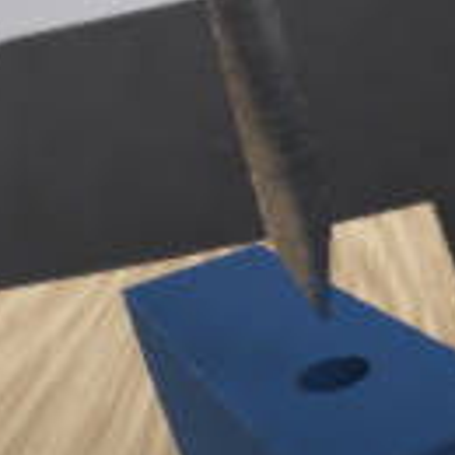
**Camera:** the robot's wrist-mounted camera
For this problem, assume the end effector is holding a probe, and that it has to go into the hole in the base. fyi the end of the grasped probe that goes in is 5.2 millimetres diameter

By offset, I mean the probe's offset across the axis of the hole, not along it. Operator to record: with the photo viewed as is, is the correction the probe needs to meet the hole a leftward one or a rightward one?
Leftward
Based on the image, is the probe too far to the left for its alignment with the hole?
No
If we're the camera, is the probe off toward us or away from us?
toward us
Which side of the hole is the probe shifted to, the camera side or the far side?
The camera side, 2 mm.
